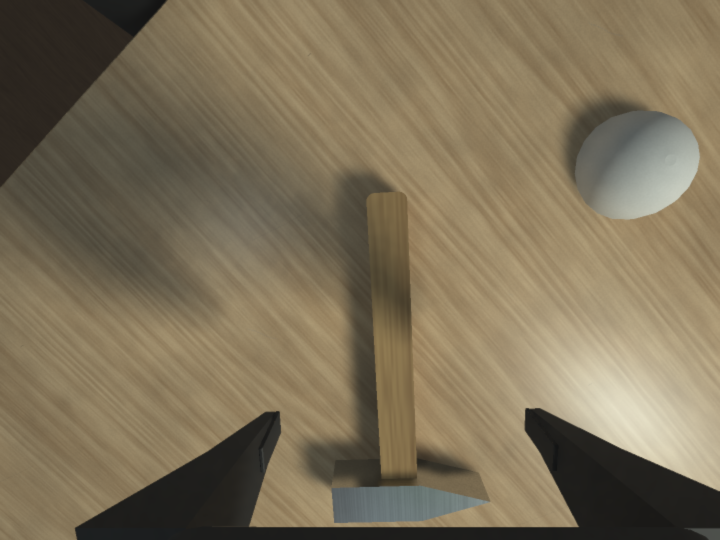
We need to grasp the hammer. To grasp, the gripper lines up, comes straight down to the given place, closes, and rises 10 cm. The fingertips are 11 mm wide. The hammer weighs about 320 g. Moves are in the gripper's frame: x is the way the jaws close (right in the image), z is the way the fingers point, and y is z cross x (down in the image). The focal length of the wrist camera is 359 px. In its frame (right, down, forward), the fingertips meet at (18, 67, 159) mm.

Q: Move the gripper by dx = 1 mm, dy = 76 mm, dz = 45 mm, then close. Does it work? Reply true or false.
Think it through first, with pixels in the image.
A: Open fingertips: (310, 493) and (489, 492)
Their height above the table: 11 mm
Way in: clear.
The fingers overlap it by 12 mm from their tips.
Width at the pads: 88 mm
Once gripped, the pads press on it head-on.
Weight: about 320 g
Center of mass: (394, 473), 17 mm horizontally from the middle of where it's gripped
The pads can hold that.
Answer: true
